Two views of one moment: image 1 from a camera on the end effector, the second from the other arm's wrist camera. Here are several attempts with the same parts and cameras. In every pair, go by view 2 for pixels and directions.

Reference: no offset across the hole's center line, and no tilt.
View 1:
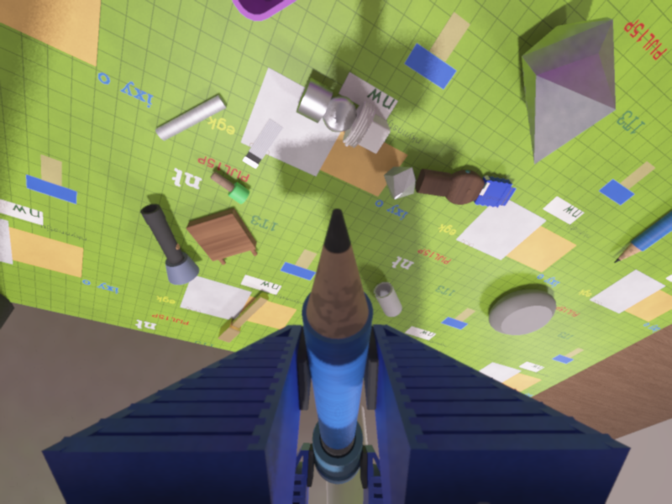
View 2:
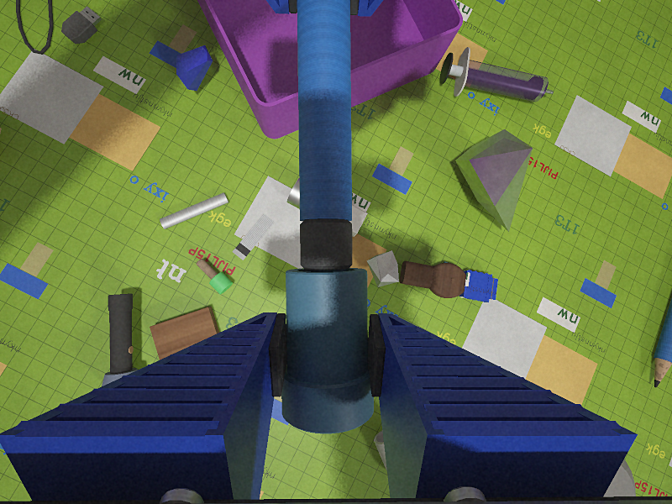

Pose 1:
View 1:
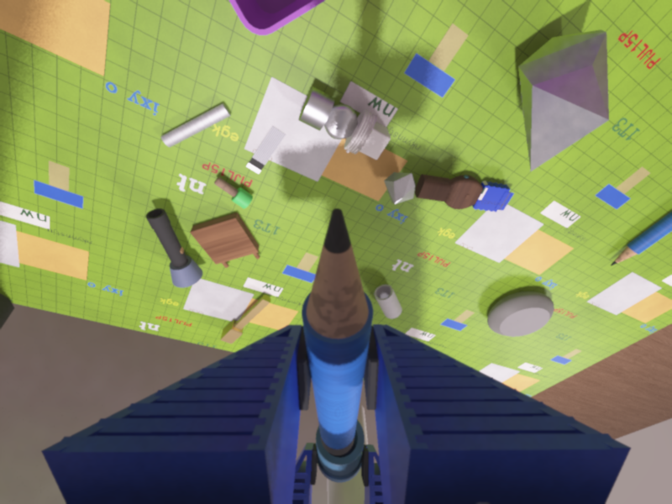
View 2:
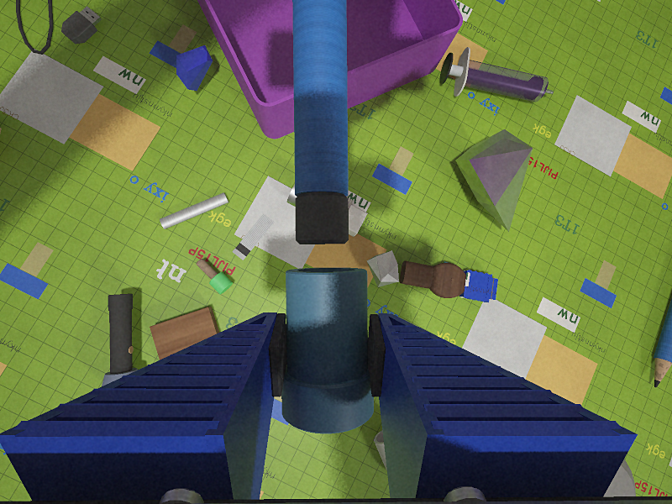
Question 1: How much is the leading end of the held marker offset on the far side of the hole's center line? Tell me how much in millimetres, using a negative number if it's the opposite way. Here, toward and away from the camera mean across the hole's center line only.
-1.4

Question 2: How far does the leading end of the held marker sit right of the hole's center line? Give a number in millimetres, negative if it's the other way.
-1.1

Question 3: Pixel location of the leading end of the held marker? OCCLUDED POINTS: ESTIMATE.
(322, 244)

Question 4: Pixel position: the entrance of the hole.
(326, 269)

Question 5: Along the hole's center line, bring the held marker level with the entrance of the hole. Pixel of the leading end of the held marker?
(322, 270)

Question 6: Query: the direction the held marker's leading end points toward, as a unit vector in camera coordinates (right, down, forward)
[0.01, 1.00, 0.03]

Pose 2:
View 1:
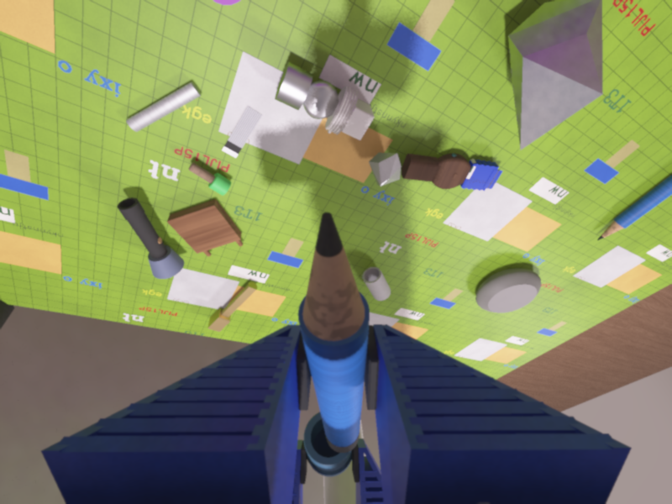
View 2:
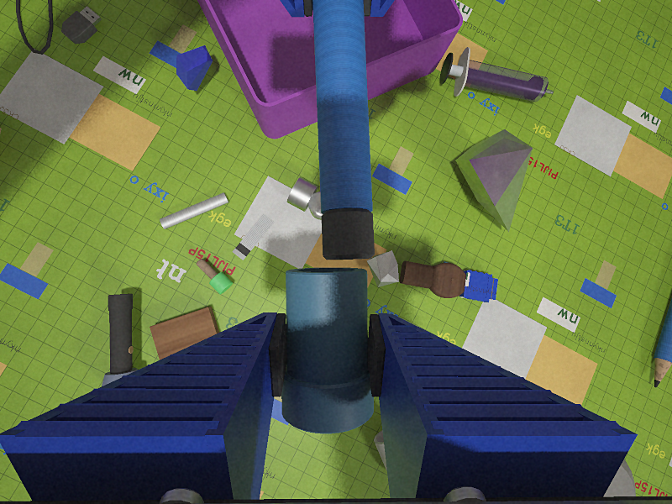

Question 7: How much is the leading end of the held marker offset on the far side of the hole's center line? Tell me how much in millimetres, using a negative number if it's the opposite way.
0.4

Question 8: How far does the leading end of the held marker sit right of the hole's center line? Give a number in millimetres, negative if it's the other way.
6.0

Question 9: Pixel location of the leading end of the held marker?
(348, 259)

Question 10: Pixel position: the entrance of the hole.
(326, 269)

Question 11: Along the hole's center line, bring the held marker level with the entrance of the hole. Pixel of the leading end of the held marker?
(348, 269)

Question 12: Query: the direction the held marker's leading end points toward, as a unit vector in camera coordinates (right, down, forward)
[0.04, 1.00, -0.03]

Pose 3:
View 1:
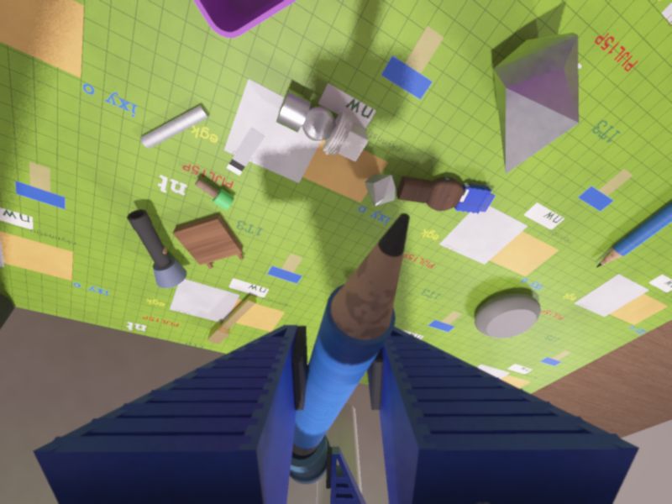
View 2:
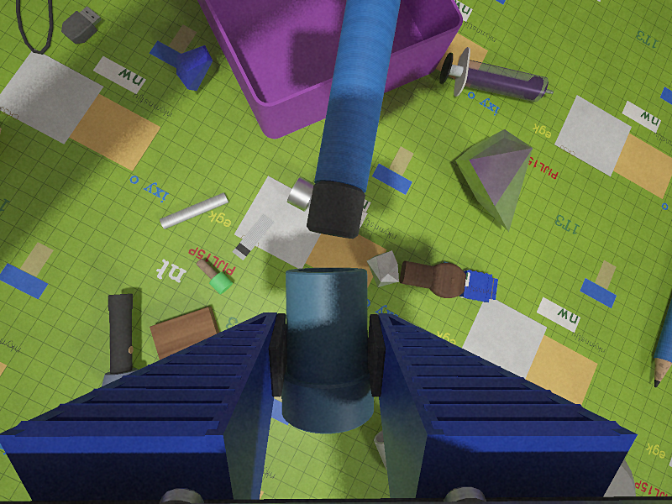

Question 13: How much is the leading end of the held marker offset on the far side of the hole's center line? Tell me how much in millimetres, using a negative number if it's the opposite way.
-0.9

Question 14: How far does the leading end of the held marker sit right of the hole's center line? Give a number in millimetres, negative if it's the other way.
1.4

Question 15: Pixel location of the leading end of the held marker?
(331, 234)

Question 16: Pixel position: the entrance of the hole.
(326, 269)

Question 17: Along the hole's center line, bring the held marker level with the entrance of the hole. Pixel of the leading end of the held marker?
(331, 270)

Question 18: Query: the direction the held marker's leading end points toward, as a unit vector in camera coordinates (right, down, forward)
[-0.18, 0.98, 0.01]

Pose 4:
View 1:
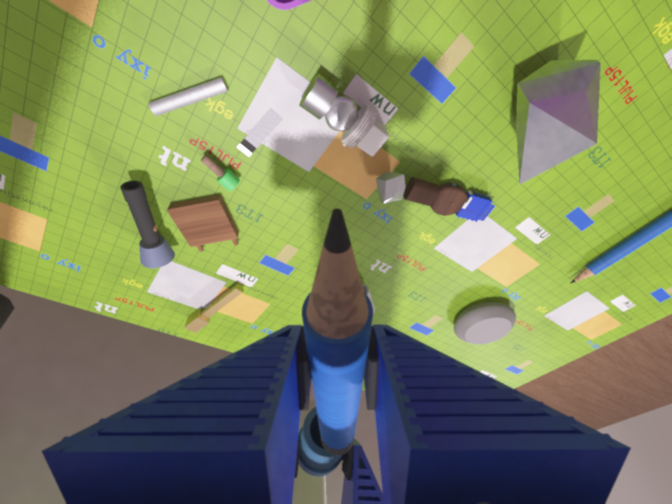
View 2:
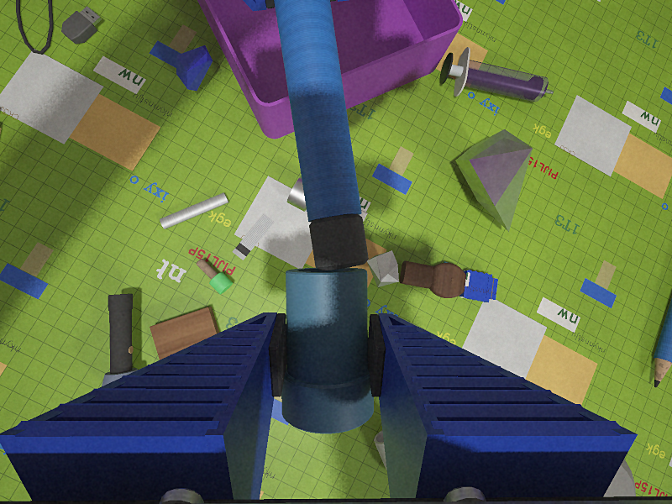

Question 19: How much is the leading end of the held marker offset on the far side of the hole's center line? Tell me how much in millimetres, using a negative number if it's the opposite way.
-3.0

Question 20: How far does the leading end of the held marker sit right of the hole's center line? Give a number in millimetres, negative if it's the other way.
4.2

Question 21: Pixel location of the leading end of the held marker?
(342, 266)

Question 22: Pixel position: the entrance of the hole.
(326, 269)

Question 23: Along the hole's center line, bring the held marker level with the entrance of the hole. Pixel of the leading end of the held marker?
(342, 270)

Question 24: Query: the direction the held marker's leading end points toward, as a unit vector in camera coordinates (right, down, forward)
[0.15, 0.99, 0.04]

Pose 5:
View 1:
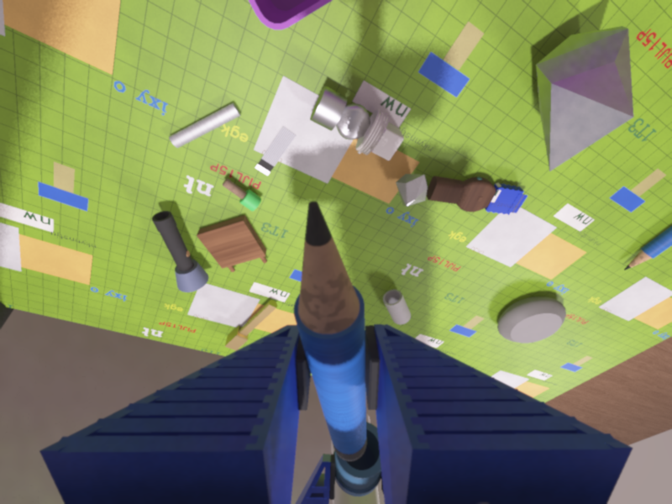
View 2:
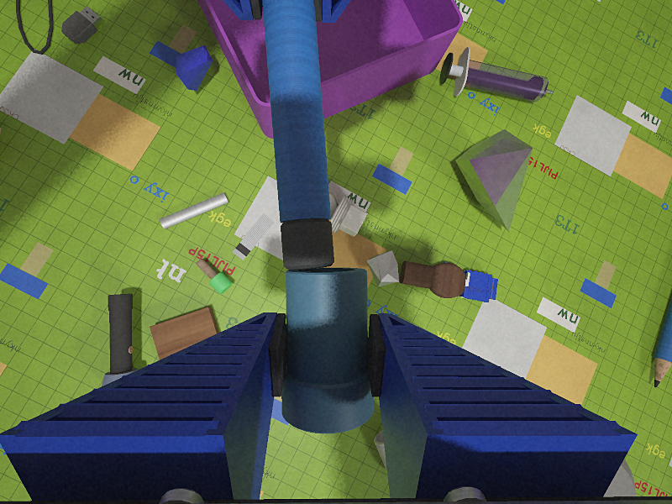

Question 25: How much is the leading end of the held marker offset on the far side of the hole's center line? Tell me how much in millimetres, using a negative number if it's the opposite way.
2.1

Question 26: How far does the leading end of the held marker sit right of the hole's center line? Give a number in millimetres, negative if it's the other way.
-4.6

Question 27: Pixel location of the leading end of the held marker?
(309, 267)

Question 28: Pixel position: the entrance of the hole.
(326, 269)

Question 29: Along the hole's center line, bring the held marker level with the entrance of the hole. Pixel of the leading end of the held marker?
(309, 269)

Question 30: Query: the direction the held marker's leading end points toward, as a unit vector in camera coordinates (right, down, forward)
[0.08, 1.00, 0.02]
